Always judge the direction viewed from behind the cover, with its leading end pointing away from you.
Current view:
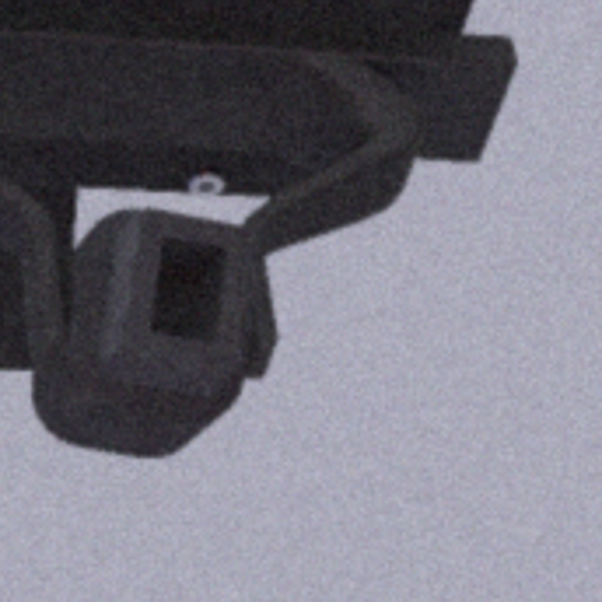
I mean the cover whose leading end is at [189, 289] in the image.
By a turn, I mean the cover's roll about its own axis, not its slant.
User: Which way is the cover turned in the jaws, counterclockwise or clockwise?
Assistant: counterclockwise

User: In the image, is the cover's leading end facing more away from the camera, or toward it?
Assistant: toward
